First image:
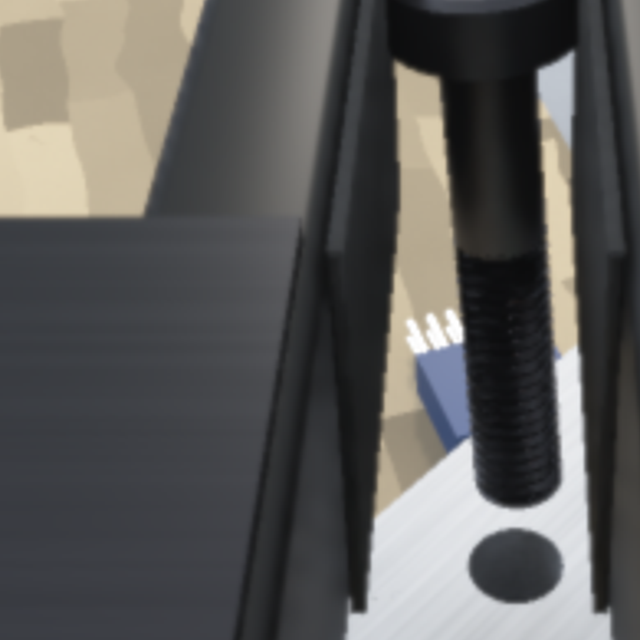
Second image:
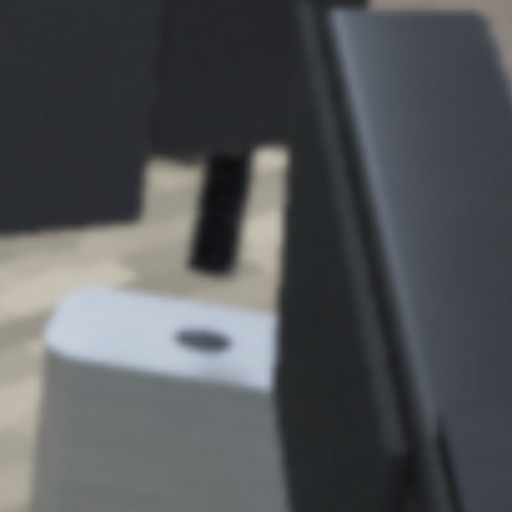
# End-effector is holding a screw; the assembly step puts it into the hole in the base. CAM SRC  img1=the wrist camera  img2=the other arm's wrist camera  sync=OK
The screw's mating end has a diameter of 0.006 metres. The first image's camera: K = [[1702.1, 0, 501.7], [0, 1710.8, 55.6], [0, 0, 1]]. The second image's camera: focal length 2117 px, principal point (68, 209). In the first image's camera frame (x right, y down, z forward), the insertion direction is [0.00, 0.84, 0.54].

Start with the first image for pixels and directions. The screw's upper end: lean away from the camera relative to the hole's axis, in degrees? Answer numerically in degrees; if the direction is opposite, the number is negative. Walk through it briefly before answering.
If it were straight, the screw would be seen about 44° from end-on
It's seen about 49° from end-on
Its upper end leans 49 - 44 = 5° away from the camera, so its tip points towards the camera
So: 5
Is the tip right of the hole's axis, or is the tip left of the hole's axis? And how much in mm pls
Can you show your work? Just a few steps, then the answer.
Tip at (519, 481), hole at (515, 565)
Gap along the axis ≈ 8.4 mm
Pushed straight in, it lands at (518, 567)
Its miss has a component of 2.6 px right
Scale that way ≈ 14.46 px/mm
Offset = 2.6 / 14.46 = 0.2 mm
So: right, 0.2 mm
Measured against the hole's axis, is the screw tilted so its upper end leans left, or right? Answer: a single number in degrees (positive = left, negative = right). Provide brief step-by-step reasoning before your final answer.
Tip at (519, 481)
30 mm back along its center line: (488, 80)
If it were straight, that would be at (521, 104)
The difference has a component of 34.0 px left
At about 17.33 px/mm, that's 34.0 / 17.33 = 2.0 mm
Its upper end leans asin(2.0 / 30) = 4° that way, so its tip points right
So: 4
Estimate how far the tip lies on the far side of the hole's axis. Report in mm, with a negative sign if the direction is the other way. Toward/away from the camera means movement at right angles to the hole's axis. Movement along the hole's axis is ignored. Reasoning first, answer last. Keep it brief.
The first image: tip at (519, 481), hole at (515, 565)
The second image: tip at (211, 270), hole at (202, 340)
Let g be the gap along the axis, d the offset away from the first image's camera, and s the offset to the right in the first image
s ≈ 0.2 mm
In the first image it looks 5.3 mm out along the axis: 0.66 g + 0.75 d = 5.3
In the second image it looks 7.6 mm out along the axis: 0.92 g + 0.22 d - 0.32 s = 7.6
Solving: g = 8.4 mm, d = -0.3 mm
So: -0.3
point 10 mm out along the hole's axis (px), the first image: (516, 461)
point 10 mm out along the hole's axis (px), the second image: (213, 256)
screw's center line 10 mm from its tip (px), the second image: (226, 182)
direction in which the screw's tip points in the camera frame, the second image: [-0.15, 0.96, 0.24]
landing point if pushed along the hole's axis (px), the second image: (201, 341)
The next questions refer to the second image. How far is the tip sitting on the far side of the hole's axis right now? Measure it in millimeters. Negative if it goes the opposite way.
-0.3
